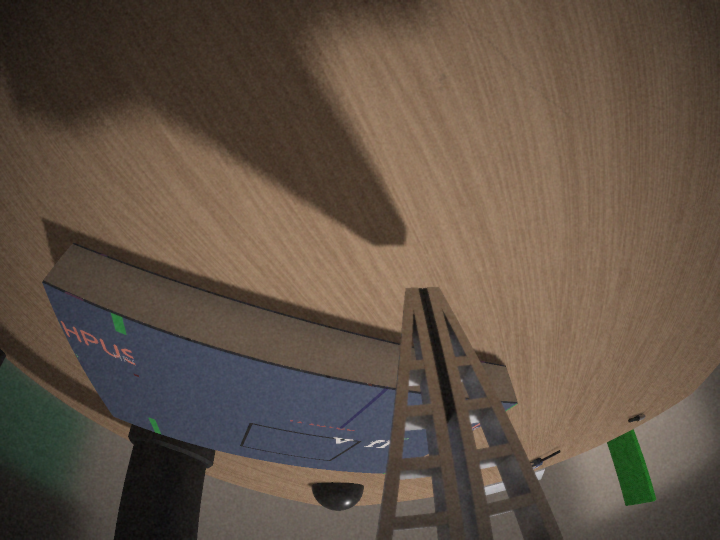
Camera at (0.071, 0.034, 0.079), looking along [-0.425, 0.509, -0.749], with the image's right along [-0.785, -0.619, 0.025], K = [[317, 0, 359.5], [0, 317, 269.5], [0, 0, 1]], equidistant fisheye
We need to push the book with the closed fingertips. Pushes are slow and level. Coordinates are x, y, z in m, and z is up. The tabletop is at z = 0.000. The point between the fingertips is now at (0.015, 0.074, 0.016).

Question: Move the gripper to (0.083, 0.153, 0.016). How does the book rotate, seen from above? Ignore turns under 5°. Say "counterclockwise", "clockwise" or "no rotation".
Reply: counterclockwise

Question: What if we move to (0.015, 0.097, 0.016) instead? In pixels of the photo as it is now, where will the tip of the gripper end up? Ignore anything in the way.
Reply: (371, 333)

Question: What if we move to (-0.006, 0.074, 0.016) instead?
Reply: (463, 320)

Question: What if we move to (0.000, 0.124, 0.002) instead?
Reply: (357, 351)

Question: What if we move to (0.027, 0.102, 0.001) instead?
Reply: (334, 296)

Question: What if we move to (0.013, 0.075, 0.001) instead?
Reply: (417, 268)
